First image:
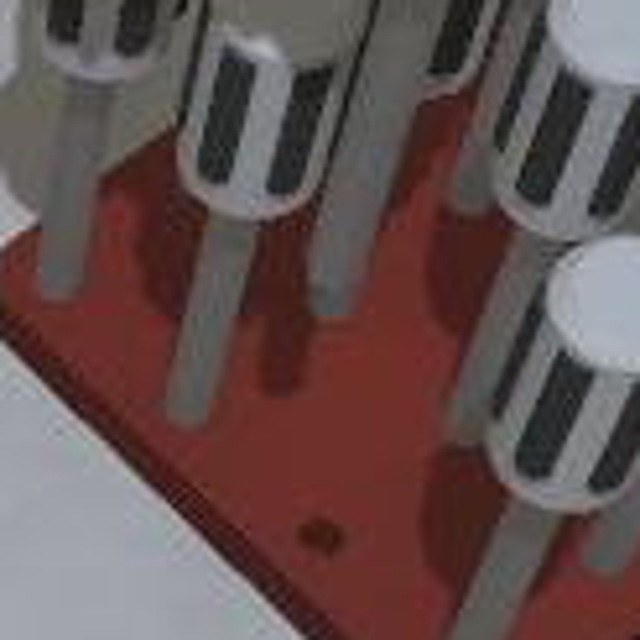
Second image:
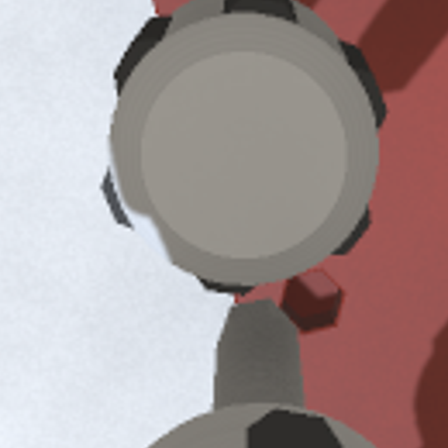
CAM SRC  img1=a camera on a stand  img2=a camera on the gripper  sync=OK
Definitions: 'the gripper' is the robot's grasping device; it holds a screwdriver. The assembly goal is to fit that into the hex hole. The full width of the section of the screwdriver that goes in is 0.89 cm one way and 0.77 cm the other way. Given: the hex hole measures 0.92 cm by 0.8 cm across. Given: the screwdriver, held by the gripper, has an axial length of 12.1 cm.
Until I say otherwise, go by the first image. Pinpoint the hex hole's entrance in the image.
[321, 536]

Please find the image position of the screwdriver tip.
[329, 270]

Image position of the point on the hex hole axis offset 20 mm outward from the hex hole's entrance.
[343, 474]

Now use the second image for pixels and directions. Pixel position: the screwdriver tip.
[257, 334]

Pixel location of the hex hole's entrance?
[311, 301]

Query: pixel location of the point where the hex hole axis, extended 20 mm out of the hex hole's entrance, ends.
[316, 331]

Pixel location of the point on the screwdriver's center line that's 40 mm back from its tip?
[259, 425]

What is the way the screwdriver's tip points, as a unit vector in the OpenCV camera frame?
[-0.04, -0.29, 0.96]

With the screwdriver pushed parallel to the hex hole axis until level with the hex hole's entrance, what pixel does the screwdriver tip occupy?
[255, 229]

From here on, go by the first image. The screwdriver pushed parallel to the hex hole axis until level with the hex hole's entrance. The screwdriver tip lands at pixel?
[256, 508]

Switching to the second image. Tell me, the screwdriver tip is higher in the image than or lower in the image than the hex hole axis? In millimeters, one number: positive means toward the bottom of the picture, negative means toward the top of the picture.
-10.3

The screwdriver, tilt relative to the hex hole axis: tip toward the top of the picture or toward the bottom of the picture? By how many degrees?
0 degrees

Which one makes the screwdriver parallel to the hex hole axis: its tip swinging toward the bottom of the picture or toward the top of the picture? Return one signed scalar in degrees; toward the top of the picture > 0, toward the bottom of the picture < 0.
0

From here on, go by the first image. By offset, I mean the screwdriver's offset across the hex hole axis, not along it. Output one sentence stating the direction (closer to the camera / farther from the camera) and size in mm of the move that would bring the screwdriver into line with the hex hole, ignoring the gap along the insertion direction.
Move it 1.8 mm closer to the camera.

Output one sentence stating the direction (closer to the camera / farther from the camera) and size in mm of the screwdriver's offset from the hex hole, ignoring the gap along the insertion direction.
The screwdriver is 1.8 mm farther from the camera.
